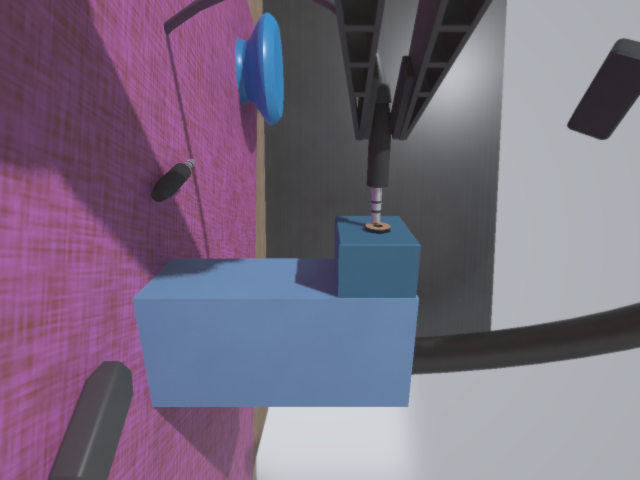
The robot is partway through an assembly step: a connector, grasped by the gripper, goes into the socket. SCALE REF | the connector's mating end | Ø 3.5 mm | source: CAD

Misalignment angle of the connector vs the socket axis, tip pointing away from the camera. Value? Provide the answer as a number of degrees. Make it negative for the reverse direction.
0.0
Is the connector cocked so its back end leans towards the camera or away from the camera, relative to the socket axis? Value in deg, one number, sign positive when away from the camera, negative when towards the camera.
0.0
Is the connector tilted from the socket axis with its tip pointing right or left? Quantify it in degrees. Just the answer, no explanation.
0.0 deg
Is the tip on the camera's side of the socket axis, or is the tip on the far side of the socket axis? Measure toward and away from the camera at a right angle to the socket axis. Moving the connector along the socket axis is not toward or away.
far side
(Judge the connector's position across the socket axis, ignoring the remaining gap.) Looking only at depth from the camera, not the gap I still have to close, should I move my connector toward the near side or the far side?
Toward the near side.
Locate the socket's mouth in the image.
(377, 225)
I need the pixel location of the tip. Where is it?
(375, 223)
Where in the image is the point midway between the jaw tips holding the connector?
(379, 129)
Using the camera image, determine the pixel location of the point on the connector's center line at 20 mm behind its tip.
(378, 168)
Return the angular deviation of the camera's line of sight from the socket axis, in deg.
73.1
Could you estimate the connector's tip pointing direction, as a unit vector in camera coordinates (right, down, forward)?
[0.00, 0.94, 0.33]
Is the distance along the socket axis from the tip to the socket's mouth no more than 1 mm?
yes
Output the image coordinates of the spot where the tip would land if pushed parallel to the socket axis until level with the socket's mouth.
(375, 223)
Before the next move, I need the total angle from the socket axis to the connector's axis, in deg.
0.0
